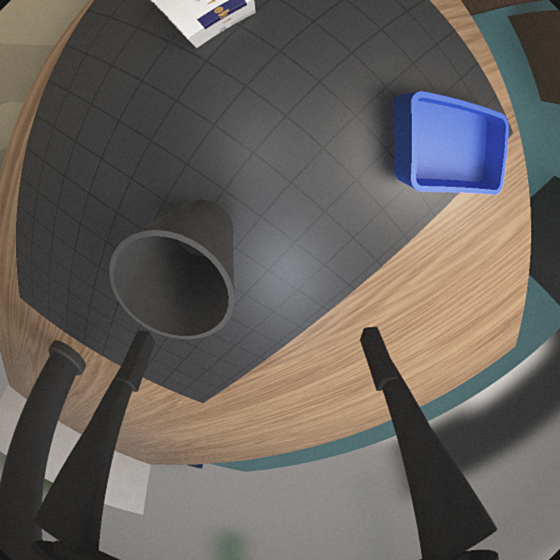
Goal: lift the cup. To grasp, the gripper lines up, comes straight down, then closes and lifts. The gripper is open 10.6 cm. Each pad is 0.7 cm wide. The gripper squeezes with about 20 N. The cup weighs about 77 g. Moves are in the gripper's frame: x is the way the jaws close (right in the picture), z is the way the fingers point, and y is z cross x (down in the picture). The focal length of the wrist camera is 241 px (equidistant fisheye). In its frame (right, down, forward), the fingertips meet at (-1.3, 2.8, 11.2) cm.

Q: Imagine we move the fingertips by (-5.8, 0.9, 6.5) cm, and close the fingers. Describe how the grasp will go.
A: It's held firmly, and lifts cleanly.

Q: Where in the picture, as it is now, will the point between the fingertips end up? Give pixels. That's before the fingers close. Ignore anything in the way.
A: (181, 278)

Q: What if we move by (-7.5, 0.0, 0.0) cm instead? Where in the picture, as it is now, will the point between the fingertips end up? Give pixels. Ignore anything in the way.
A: (119, 334)

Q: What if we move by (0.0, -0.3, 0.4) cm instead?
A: (253, 328)

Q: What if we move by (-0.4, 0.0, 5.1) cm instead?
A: (251, 277)

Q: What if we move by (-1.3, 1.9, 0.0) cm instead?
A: (232, 361)

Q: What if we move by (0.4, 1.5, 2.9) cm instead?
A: (264, 319)

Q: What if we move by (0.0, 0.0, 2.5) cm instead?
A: (255, 303)

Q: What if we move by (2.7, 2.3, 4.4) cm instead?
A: (299, 309)

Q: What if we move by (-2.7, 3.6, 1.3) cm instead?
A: (217, 360)
